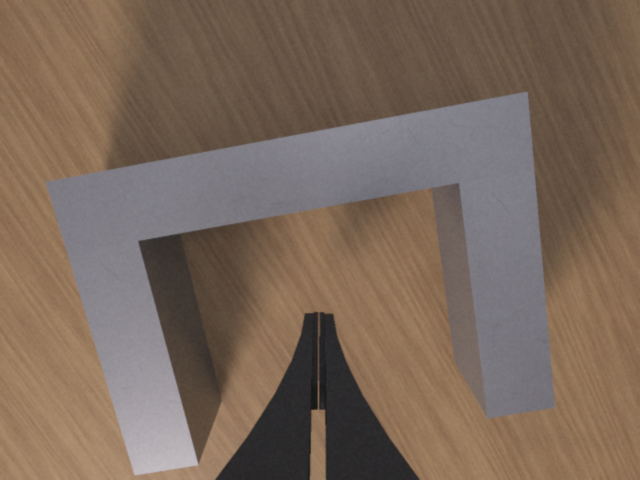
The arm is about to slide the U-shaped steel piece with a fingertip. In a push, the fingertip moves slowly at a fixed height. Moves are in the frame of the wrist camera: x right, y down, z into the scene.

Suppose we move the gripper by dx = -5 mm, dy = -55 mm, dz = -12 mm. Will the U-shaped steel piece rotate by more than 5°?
No.
